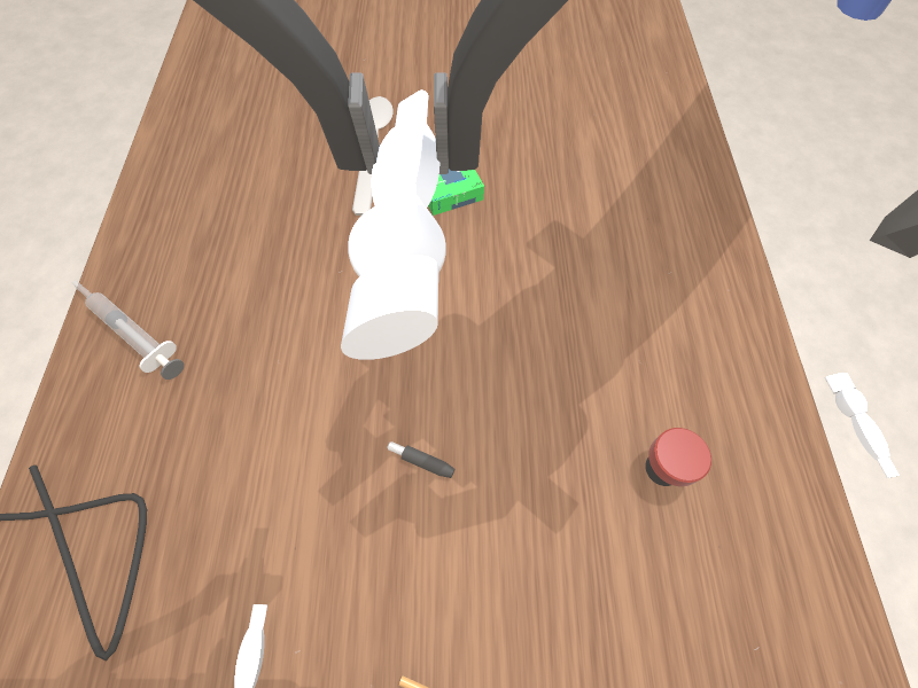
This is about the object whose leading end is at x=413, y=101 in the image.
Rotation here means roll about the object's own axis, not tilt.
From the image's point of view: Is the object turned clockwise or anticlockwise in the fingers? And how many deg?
anticlockwise, 30°
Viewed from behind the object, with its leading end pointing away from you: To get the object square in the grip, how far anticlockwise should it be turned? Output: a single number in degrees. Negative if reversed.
-30
